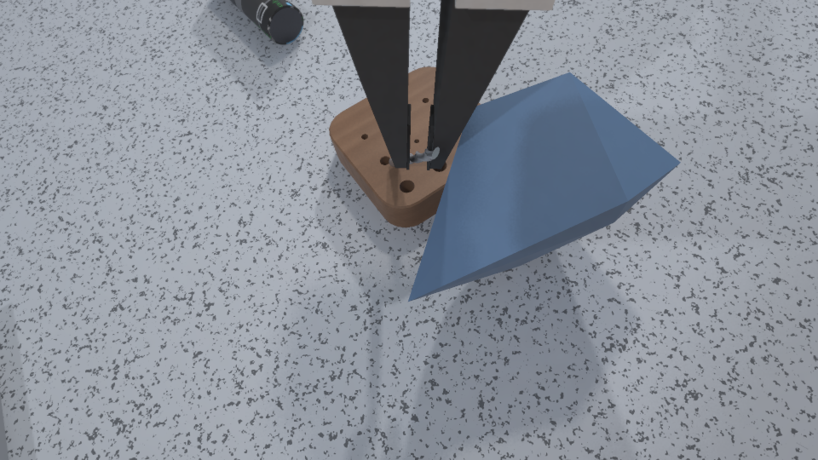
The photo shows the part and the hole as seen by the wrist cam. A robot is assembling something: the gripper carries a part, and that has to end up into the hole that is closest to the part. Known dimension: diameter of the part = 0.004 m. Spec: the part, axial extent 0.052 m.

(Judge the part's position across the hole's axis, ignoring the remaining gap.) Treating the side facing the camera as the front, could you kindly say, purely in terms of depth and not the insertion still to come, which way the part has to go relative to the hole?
Toward the back

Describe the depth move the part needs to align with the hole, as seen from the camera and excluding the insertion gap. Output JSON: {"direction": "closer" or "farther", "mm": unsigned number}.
{"direction": "farther", "mm": 2}

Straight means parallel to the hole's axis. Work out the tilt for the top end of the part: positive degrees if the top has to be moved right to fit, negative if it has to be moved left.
-14°

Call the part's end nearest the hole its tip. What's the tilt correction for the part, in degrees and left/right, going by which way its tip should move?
14° right

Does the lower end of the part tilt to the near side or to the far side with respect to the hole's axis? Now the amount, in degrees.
Far side, 37°

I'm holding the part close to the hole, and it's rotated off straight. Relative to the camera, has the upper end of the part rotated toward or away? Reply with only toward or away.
toward
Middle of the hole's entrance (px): x=385, y=160
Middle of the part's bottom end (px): x=393, y=162
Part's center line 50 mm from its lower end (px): x=433, y=153
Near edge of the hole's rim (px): x=386, y=164
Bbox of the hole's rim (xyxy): [379, 156, 390, 164]
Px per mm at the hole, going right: 2.5
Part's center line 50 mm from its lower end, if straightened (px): x=372, y=65
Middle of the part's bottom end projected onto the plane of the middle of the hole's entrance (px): x=393, y=163
